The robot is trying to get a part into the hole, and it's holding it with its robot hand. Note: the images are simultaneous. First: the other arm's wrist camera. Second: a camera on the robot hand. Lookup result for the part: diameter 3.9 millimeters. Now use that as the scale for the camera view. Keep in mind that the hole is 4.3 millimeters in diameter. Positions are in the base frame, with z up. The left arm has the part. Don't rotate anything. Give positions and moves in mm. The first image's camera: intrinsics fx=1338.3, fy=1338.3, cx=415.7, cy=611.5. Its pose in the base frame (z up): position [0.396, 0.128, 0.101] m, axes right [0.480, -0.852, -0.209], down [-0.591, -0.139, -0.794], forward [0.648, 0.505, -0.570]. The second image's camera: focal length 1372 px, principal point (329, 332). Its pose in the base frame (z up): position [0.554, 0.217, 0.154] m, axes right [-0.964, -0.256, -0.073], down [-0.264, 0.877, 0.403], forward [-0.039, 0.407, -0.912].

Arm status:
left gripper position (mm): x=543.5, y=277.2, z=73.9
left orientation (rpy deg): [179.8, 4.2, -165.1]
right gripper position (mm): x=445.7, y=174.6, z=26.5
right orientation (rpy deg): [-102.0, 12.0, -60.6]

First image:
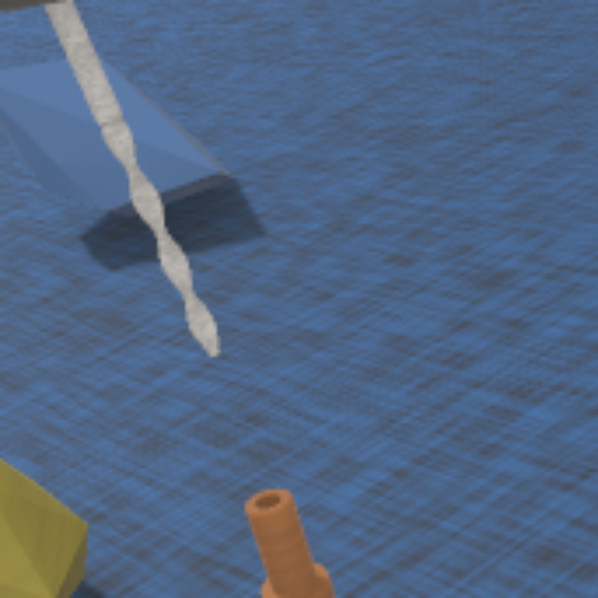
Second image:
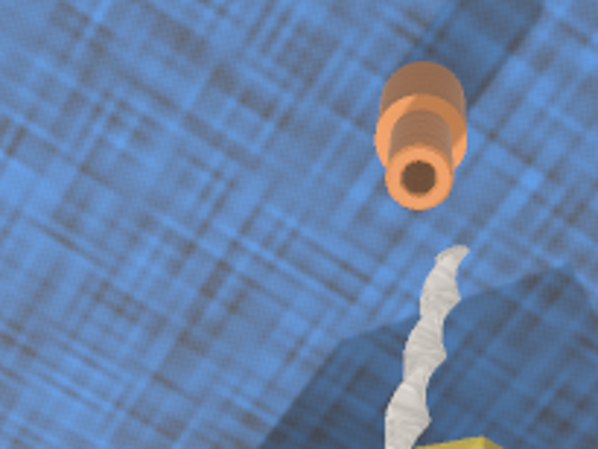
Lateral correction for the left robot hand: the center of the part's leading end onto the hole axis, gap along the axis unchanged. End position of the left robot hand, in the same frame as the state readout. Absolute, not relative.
x=546.8, y=279.1, z=73.9
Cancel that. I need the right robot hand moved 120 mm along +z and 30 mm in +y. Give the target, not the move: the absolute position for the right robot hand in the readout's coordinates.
x=445.7, y=204.6, z=146.5
